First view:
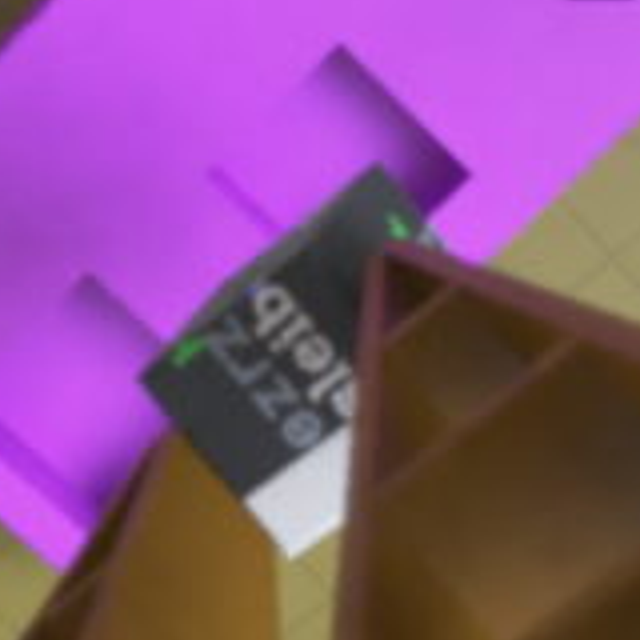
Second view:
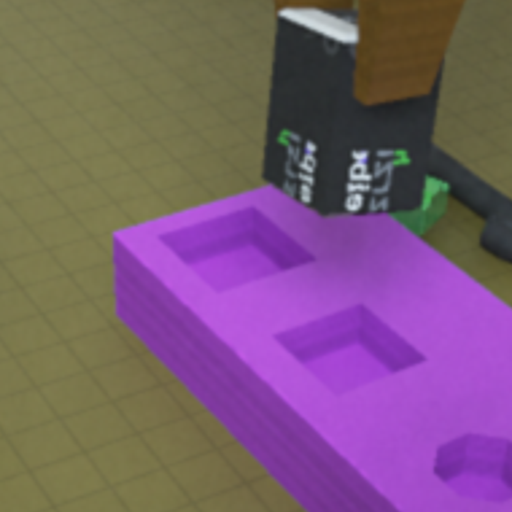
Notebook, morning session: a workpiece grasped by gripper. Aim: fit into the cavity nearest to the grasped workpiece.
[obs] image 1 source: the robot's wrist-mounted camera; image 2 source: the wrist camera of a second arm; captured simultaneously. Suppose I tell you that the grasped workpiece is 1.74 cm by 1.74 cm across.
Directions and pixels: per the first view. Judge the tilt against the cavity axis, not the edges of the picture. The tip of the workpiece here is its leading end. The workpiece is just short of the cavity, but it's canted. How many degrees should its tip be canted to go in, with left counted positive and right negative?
+14°
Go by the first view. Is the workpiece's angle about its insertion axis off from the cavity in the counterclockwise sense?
No.
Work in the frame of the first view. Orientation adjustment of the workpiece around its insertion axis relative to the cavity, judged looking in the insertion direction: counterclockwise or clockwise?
counterclockwise
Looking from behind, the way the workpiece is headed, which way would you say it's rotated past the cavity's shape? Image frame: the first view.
Clockwise.
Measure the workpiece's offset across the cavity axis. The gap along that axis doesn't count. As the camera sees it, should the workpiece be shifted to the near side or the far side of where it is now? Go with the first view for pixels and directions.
the near side
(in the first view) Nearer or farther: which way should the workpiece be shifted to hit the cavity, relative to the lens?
Nearer
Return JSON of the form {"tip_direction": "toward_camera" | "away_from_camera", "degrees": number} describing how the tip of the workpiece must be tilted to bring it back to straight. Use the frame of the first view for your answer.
{"tip_direction": "toward_camera", "degrees": 3}
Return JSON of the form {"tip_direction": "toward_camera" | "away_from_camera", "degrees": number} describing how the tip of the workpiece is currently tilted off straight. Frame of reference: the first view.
{"tip_direction": "away_from_camera", "degrees": 3}
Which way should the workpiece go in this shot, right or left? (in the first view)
It should go left.
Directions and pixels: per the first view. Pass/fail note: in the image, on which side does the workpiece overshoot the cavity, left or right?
Right
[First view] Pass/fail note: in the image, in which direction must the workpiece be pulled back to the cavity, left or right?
Left
